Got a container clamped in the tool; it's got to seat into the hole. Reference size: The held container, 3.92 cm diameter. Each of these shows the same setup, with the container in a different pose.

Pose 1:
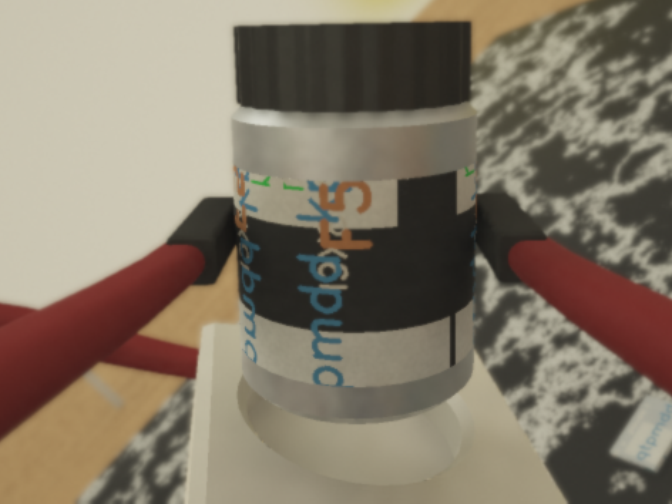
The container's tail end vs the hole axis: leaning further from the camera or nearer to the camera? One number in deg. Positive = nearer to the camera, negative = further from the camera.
-3
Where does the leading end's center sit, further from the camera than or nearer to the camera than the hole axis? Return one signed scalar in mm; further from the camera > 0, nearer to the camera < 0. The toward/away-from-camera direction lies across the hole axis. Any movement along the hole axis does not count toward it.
-10
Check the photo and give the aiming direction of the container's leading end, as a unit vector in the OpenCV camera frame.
[0.02, 0.98, 0.18]

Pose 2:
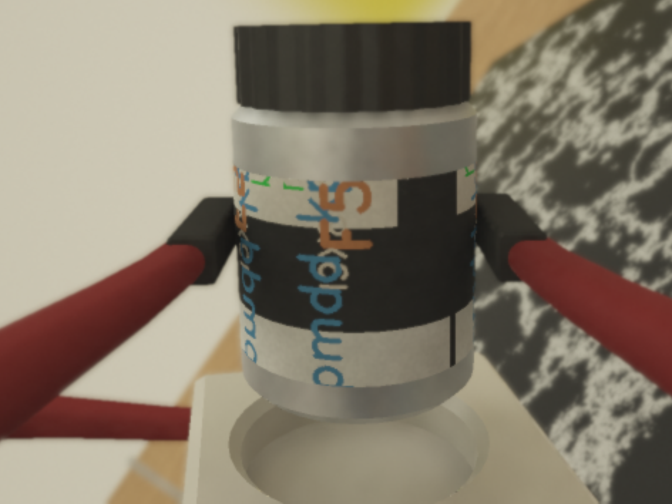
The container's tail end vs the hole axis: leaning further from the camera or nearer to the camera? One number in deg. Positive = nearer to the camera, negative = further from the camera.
0
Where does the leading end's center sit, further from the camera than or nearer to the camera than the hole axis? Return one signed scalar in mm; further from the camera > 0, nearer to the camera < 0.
0
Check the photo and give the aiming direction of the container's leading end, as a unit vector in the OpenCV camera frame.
[0.02, 0.98, 0.18]
